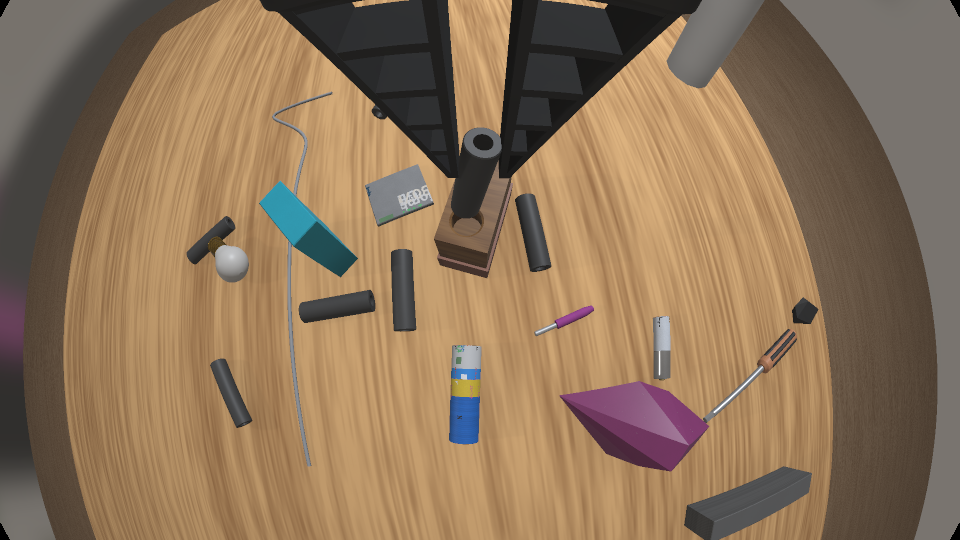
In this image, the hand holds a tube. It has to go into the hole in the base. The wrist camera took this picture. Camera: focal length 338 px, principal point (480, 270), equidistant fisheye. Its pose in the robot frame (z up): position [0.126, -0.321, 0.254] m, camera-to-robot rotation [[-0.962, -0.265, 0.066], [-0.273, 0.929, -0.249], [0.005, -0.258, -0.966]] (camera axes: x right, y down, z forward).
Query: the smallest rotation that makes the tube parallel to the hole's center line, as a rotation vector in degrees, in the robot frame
[-3, 8, 0]
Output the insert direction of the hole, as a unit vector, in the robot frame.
[0.00, 0.00, -1.00]
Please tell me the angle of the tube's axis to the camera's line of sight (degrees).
27°
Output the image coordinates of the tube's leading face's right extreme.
(480, 204)
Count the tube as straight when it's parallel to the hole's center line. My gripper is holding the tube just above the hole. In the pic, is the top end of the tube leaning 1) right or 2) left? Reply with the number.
1
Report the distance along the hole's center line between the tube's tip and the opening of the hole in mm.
22.9 mm
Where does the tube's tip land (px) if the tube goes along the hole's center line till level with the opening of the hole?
(466, 220)
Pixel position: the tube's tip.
(465, 205)
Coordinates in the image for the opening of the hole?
(466, 220)
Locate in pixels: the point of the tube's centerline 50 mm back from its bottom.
(479, 156)
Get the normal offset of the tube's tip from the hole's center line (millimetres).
0.2 mm
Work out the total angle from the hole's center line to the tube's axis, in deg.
9°
